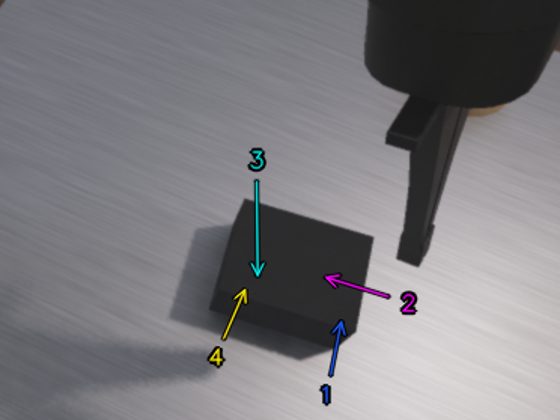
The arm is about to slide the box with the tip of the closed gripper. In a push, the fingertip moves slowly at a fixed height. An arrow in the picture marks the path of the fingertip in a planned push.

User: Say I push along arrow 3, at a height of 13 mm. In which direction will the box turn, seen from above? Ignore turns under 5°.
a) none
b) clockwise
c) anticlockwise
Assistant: c
